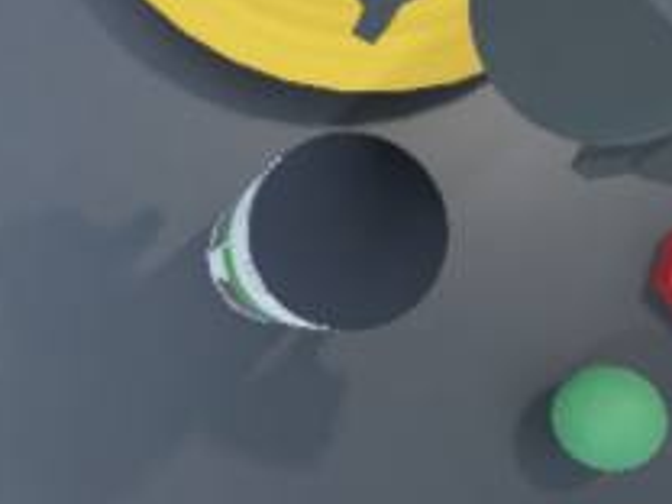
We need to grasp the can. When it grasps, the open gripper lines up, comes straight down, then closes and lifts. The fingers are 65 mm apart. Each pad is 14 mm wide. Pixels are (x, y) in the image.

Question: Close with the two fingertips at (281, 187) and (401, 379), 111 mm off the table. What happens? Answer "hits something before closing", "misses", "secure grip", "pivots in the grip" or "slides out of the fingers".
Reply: hits something before closing
